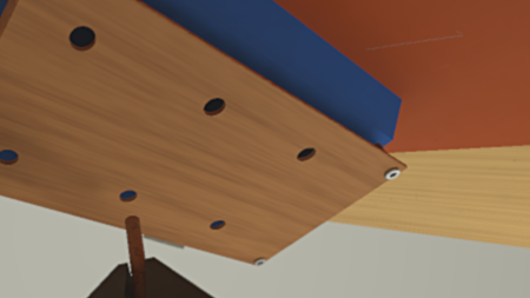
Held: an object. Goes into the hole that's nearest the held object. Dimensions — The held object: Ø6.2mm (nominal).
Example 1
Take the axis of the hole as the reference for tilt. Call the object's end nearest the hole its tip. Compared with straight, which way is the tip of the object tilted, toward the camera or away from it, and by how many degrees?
Away from the camera, 9°

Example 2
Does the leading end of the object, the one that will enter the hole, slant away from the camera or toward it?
away

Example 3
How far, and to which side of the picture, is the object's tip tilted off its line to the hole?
2° to the right

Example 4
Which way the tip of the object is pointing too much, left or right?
It points too much to the right.
